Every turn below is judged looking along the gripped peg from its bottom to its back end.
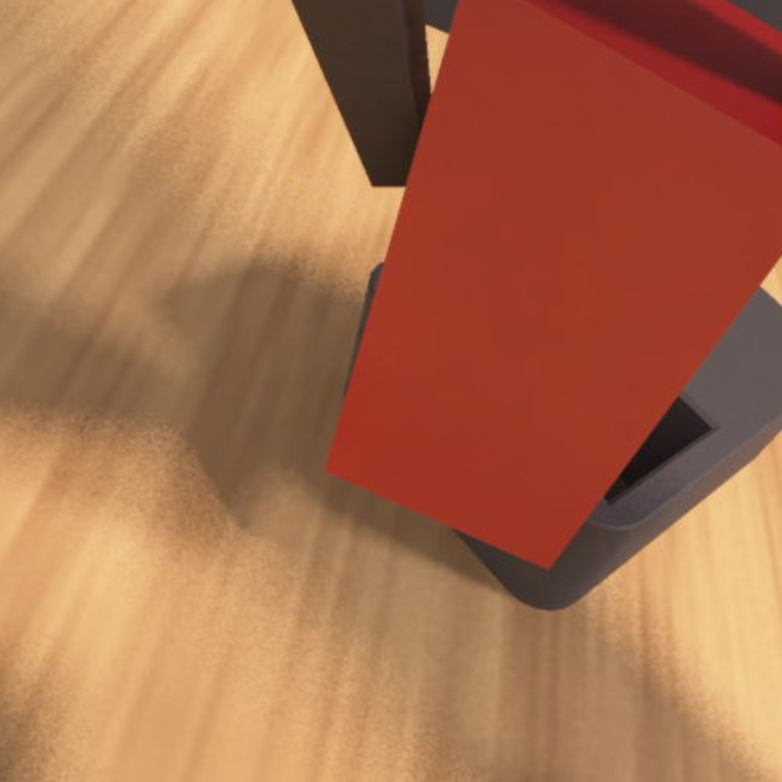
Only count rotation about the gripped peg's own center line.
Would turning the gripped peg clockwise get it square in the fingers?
yes
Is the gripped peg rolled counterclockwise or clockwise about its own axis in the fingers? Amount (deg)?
counterclockwise, 14°
